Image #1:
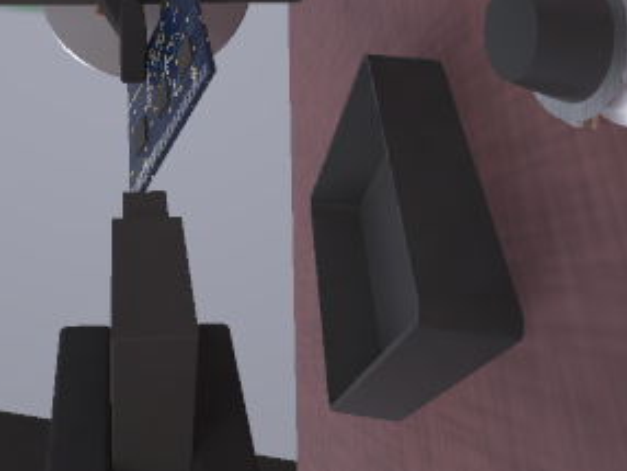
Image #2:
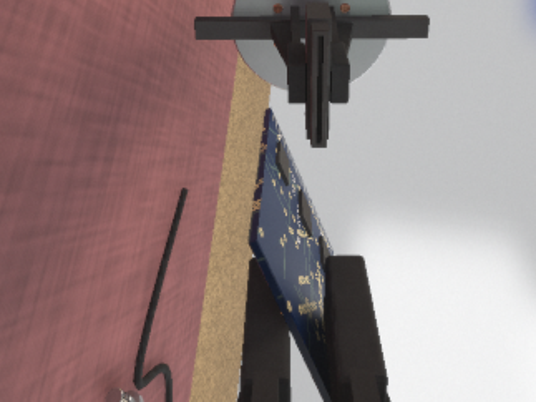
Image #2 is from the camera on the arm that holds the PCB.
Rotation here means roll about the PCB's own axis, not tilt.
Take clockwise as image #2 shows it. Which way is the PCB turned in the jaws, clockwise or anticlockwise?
anticlockwise
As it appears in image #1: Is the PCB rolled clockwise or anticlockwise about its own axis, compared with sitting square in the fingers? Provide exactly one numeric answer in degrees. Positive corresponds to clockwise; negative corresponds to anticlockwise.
21
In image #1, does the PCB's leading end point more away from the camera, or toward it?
toward
